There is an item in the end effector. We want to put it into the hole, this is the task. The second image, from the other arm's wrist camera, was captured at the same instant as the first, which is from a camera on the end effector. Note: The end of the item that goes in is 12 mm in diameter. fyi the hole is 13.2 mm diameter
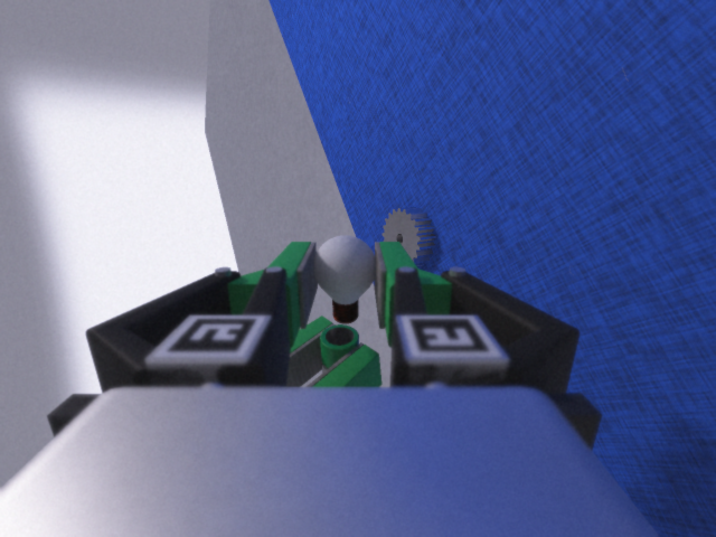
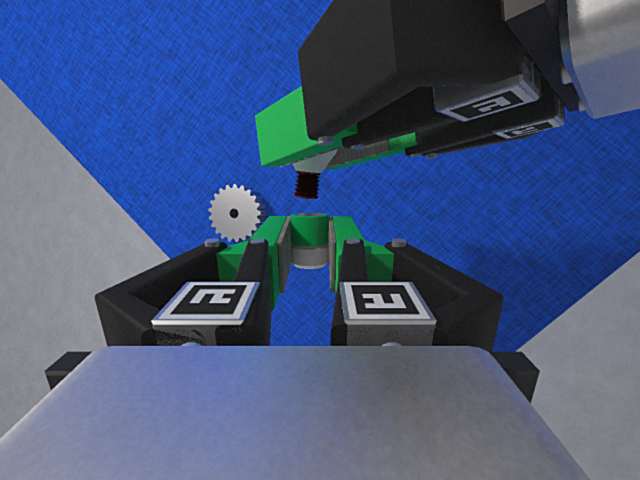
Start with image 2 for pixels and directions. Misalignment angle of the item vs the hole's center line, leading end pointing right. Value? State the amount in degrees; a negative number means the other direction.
-6
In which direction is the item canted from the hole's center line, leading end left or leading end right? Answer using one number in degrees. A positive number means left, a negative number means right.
+6
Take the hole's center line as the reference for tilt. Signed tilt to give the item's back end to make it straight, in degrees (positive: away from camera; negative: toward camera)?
+5°
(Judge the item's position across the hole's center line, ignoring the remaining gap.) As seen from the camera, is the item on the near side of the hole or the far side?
far
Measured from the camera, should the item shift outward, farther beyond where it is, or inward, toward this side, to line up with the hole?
Inward
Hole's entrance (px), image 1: (339,335)
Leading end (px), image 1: (345,315)
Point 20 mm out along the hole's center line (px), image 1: (338,299)
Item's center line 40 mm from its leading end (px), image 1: (344,240)
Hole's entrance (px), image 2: (309,214)
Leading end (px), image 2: (306,197)
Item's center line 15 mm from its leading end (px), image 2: (309,164)
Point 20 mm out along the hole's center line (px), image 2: (309,170)
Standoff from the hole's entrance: 0.77 cm
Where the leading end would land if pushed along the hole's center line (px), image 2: (306,213)
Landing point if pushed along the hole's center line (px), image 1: (345,329)
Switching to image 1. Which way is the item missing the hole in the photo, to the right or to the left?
It's missing it to the right.
